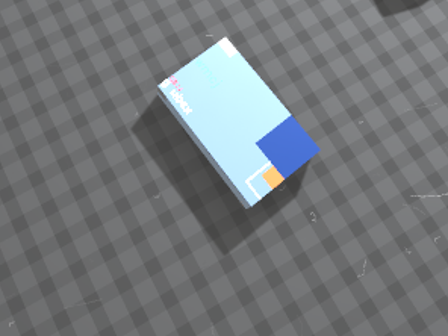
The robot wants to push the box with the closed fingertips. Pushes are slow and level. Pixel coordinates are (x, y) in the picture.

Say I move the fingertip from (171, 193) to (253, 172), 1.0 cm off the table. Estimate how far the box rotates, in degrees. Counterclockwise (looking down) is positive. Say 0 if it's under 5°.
25

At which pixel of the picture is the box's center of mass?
(235, 120)

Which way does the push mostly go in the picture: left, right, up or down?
right
